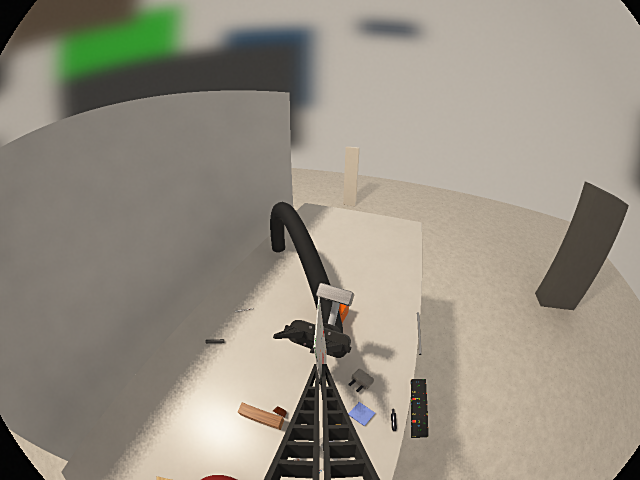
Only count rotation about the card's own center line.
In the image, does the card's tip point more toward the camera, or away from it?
away
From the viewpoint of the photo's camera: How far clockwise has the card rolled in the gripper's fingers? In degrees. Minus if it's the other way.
-7
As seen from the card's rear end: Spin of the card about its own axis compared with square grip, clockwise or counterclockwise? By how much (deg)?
7° counterclockwise
